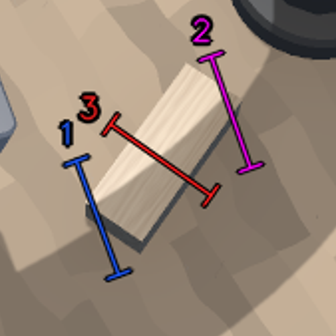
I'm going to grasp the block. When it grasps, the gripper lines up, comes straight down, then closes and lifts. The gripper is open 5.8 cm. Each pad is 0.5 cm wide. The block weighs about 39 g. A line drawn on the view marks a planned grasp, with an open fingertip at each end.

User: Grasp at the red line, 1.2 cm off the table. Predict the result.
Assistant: It's held firmly, and lifts cleanly.
